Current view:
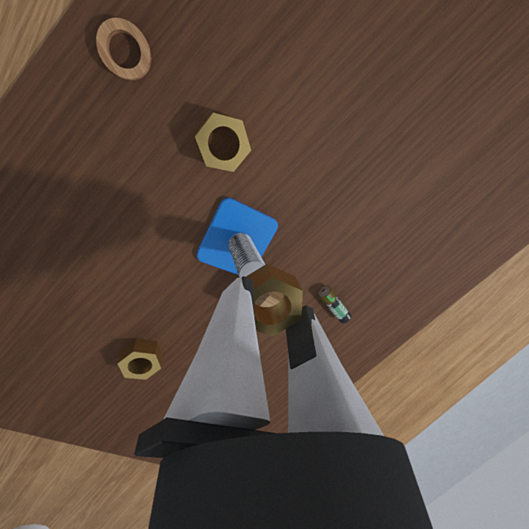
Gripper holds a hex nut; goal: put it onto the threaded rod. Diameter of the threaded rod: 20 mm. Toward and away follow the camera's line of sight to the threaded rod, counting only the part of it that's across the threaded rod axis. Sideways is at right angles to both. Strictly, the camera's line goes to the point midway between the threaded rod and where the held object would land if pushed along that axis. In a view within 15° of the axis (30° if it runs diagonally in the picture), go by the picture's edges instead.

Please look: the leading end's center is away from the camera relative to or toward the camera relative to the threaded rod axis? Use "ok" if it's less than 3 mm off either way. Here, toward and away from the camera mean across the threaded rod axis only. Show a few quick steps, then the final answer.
Leading end at (267, 292), threaded rod at (253, 274)
Gap along the axis ≈ 26.8 mm
Pushed straight on, it lands at (256, 270)
Its miss has a component of 2.4 px toward the camera
Scale that way ≈ 1.27 px/mm
Offset = 2.4 / 1.27 = 1.9 mm
So: ok

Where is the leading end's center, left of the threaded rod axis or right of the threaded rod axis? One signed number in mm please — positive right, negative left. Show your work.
Leading end at (267, 292), threaded rod at (253, 274)
Gap along the axis ≈ 26.8 mm
Pushed straight on, it lands at (256, 270)
Its miss has a component of 4.7 px right
Scale that way ≈ 1.5 px/mm
Offset = 4.7 / 1.5 = 3.1 mm
So: 3.1

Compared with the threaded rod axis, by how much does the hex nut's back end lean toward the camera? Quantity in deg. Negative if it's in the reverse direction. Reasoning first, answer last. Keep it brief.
Leading end at (267, 292)
10 mm back along its center line: (270, 301)
If it were straight, that would be at (272, 302)
The difference has a component of 1.4 px toward the camera
At about 1.42 px/mm, that's 1.4 / 1.42 = 1.0 mm
Its back end leans asin(1.0 / 10) = 6° that way, so its leading end points away from the camera
So: 6

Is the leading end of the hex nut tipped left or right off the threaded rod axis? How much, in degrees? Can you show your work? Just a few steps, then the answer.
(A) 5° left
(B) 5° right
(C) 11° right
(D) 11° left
Leading end at (267, 292)
10 mm back along its center line: (270, 301)
If it were straight, that would be at (272, 302)
The difference has a component of 1.6 px left
At about 1.82 px/mm, that's 1.6 / 1.82 = 0.9 mm
Its back end leans asin(0.9 / 10) = 5° that way, so its leading end points right
So: B
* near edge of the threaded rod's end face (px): (248, 263)
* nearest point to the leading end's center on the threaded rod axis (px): (263, 296)
